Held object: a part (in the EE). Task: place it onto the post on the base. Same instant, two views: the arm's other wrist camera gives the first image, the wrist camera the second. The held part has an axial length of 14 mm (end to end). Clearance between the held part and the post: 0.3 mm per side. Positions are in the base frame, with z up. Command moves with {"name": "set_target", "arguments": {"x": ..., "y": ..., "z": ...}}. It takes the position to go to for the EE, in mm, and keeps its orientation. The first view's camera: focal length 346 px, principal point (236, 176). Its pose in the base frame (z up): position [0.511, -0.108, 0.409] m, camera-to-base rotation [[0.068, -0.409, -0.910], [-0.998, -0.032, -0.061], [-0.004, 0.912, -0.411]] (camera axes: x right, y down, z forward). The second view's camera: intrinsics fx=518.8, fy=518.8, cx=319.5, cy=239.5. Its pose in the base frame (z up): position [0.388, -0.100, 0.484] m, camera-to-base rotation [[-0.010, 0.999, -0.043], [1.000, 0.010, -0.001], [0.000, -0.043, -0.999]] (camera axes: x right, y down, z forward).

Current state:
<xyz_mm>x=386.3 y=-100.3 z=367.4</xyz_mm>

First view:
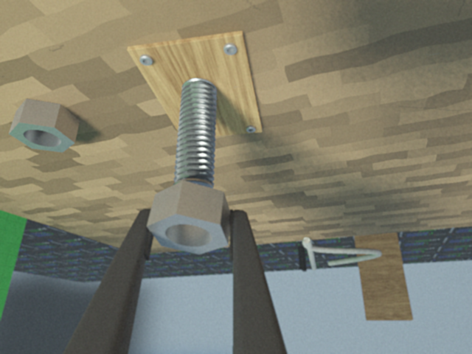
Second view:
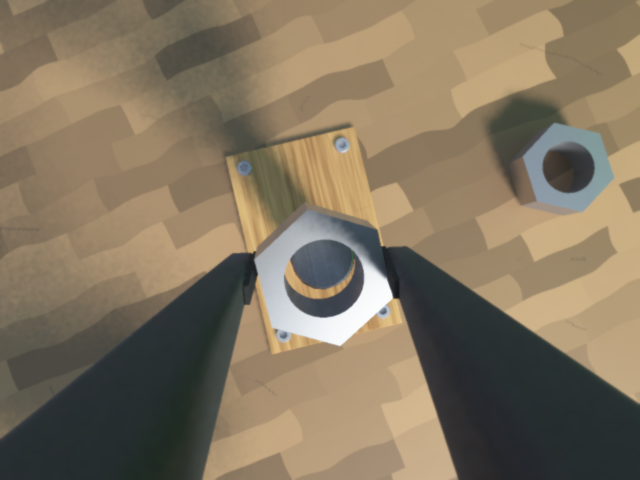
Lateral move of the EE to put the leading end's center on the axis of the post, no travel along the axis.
{"name": "set_target", "arguments": {"x": 384.6, "y": -99.6, "z": 367.4}}
